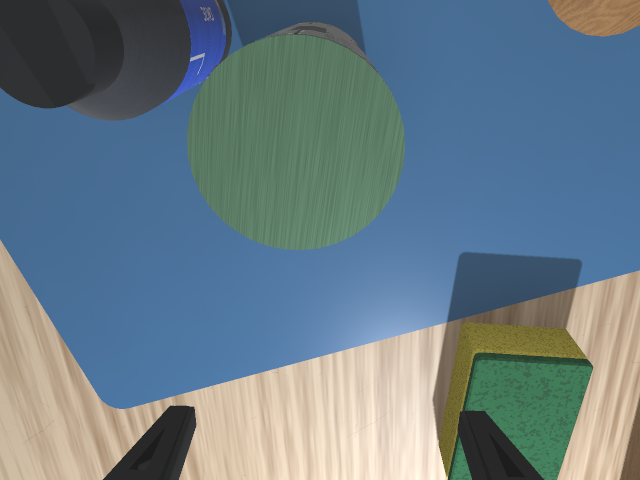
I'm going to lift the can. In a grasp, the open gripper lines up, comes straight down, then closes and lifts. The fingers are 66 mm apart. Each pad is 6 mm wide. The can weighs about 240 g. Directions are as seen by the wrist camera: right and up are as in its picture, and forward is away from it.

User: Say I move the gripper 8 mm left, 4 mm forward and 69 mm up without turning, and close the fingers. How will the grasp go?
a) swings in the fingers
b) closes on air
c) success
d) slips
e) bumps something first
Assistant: c

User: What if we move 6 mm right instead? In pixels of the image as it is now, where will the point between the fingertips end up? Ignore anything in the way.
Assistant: (349, 417)

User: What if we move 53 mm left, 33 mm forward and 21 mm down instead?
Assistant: (157, 447)

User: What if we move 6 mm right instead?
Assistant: (349, 417)

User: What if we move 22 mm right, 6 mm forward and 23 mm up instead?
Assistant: (411, 324)

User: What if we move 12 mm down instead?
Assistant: (326, 467)

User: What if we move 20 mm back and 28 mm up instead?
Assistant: (327, 319)
